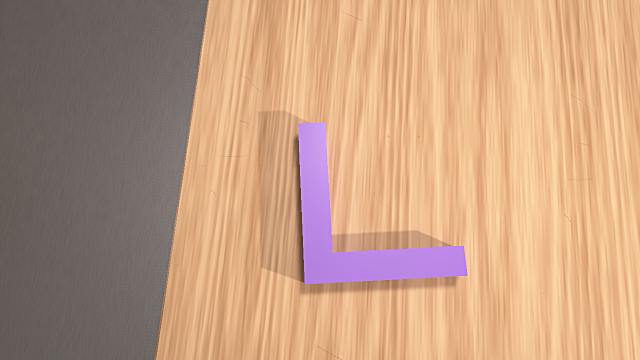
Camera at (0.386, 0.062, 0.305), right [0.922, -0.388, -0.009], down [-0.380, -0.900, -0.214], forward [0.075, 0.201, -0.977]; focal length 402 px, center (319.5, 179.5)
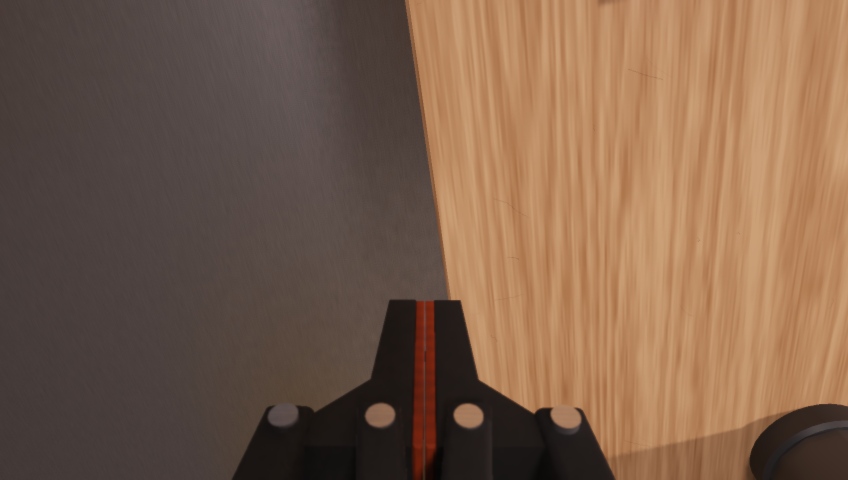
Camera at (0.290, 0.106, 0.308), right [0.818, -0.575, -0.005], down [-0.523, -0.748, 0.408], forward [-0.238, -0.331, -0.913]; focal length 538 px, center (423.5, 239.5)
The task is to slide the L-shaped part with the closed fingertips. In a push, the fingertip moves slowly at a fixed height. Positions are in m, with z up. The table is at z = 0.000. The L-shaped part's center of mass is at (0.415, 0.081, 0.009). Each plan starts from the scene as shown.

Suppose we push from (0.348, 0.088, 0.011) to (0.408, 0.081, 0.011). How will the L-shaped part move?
It slides along with almost no turn.

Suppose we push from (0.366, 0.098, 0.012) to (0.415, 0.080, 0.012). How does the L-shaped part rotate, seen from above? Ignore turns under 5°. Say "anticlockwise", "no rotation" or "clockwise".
no rotation

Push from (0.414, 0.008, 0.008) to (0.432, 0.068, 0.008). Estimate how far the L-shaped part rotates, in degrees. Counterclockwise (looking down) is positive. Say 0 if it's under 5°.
9
